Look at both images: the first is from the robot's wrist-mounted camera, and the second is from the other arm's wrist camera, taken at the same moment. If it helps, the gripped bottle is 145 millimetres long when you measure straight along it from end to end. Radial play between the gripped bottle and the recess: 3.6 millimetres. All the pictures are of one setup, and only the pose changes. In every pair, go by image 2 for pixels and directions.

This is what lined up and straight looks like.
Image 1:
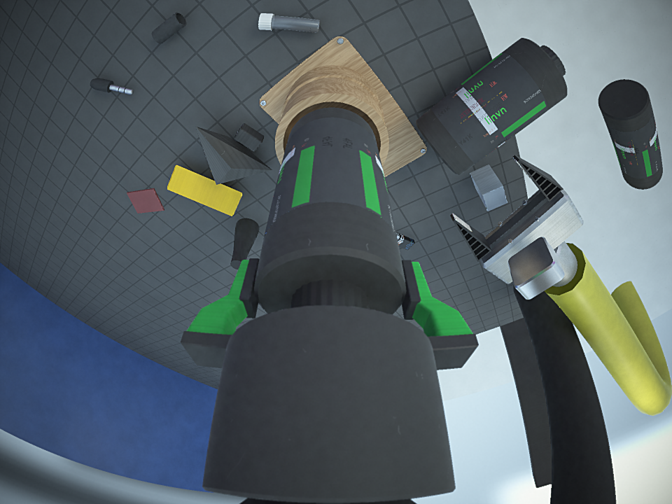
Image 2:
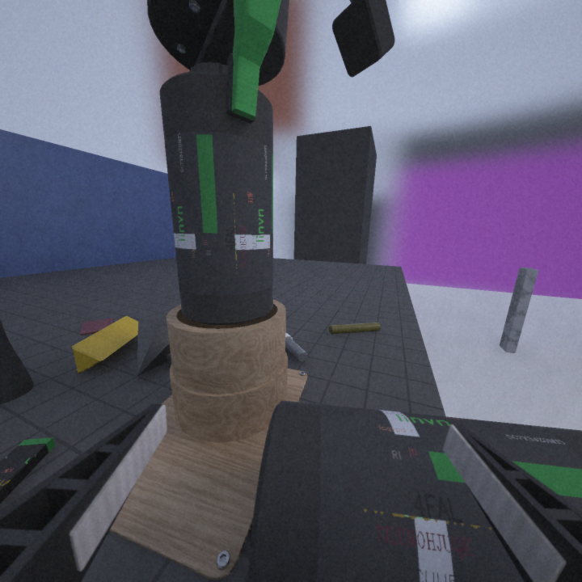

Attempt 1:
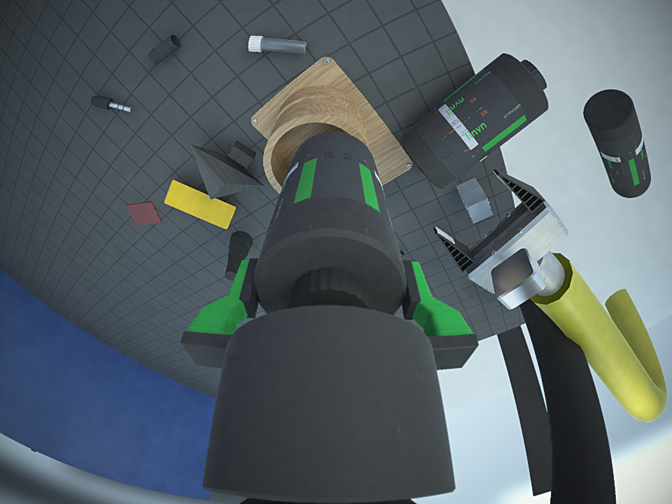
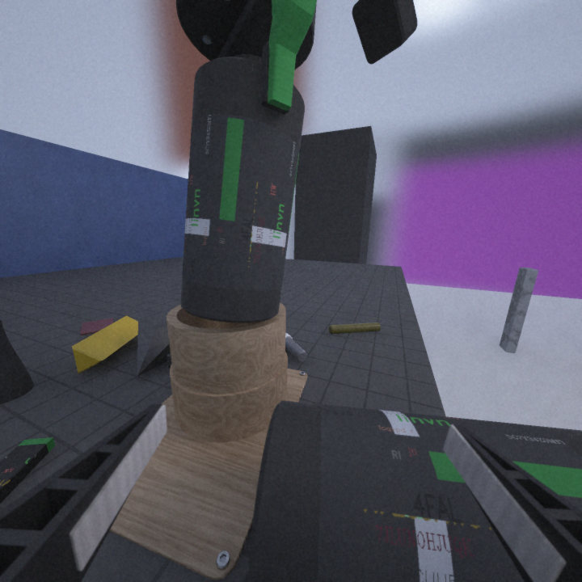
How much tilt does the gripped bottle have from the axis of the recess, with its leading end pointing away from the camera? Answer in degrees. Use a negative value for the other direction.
-3
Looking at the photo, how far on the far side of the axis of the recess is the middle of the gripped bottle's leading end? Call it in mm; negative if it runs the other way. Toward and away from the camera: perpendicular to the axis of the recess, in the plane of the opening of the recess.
-13
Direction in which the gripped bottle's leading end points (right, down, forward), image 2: [-0.13, 0.98, 0.16]
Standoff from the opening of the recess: 5 mm

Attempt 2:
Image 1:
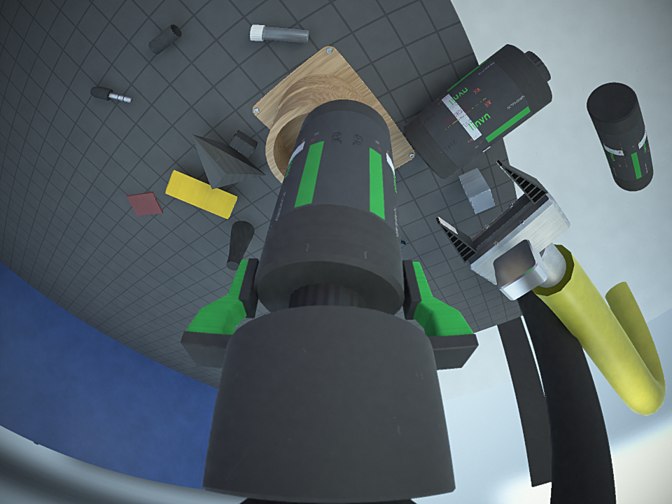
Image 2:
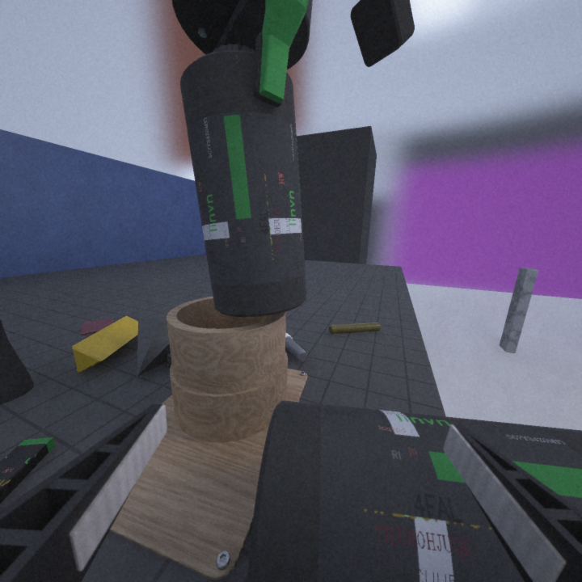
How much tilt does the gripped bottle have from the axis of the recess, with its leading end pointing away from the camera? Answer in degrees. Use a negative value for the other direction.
-3
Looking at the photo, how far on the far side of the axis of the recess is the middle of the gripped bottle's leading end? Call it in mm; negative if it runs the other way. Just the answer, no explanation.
-10
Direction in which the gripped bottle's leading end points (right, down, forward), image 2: [0.08, 0.97, 0.22]
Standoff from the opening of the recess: 7 mm

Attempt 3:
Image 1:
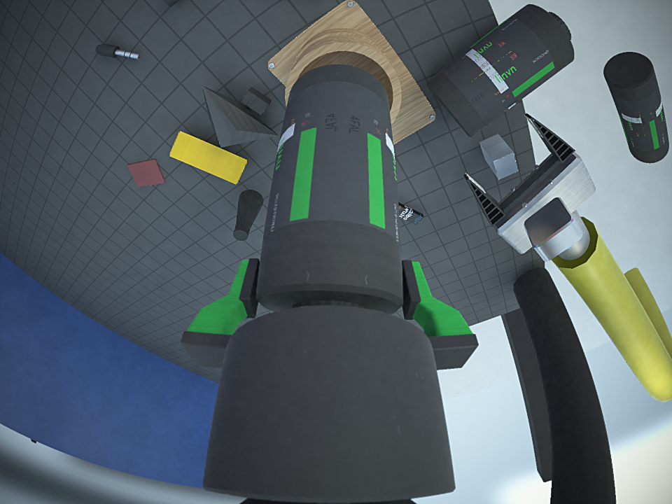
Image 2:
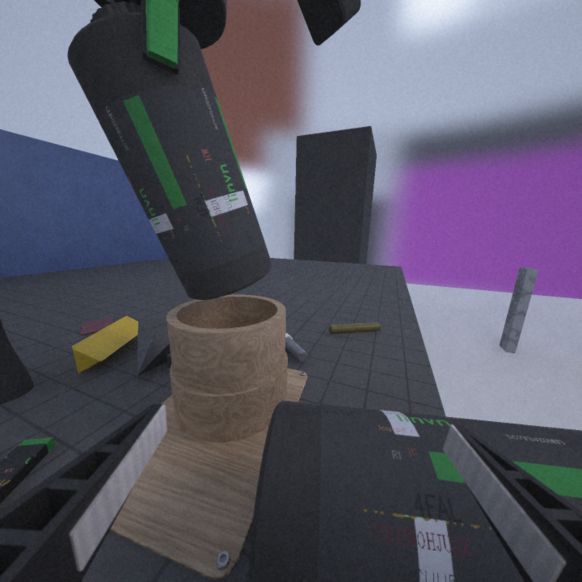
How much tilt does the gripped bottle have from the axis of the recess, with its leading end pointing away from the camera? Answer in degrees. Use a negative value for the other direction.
5
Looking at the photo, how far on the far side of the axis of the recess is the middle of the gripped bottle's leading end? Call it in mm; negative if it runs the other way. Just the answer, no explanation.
5
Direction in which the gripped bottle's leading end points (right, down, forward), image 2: [0.28, 0.88, 0.39]
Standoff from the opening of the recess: 22 mm
